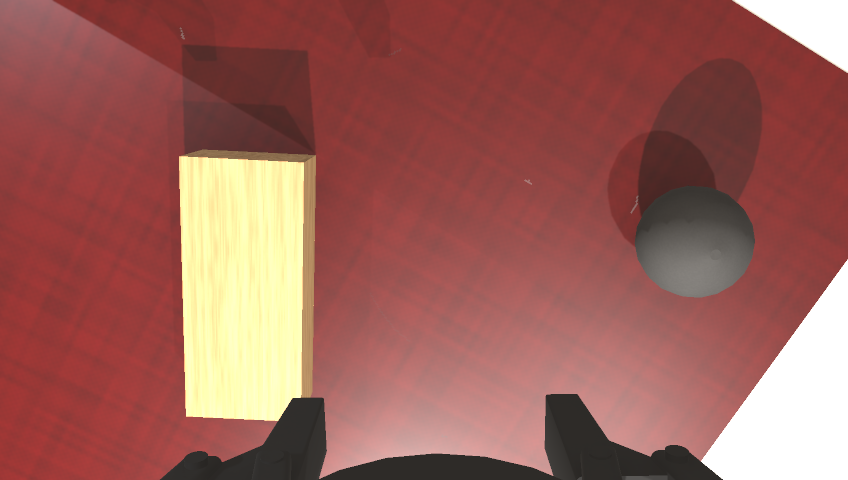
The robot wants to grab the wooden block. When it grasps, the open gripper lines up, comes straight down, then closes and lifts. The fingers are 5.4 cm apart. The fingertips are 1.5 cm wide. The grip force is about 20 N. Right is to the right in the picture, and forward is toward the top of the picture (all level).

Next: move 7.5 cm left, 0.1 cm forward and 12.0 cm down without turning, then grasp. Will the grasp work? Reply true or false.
true

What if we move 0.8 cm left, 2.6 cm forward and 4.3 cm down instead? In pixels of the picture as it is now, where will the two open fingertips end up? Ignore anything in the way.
(317, 277) and (497, 275)

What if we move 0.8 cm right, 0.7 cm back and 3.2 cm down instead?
(369, 395) and (553, 393)
